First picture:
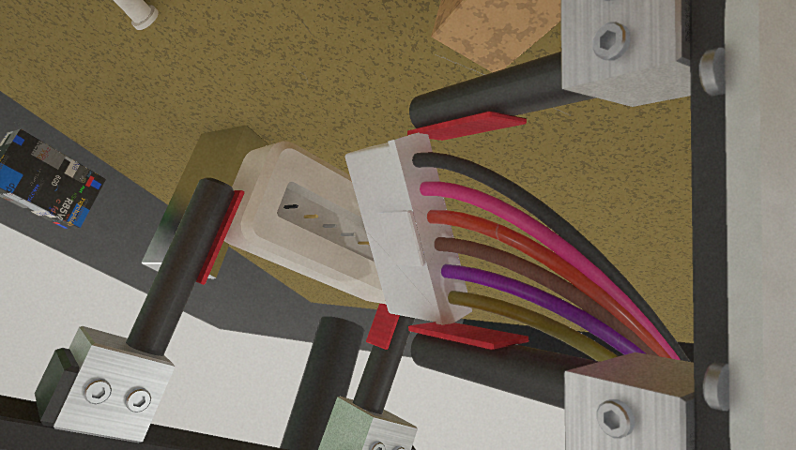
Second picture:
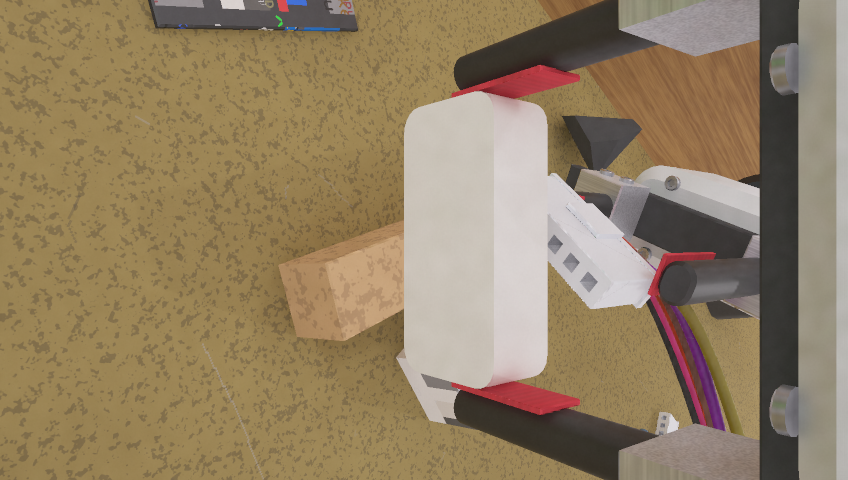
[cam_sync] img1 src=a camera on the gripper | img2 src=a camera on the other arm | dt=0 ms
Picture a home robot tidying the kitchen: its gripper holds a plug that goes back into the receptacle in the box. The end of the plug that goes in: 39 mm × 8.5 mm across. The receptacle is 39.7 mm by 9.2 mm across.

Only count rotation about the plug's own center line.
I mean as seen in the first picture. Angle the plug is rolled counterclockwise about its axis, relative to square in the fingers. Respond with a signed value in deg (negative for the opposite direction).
18

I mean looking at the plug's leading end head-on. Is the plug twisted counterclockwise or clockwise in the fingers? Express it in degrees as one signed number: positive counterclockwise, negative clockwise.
-18

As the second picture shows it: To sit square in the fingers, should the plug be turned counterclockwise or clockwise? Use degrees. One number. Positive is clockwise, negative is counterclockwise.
-18
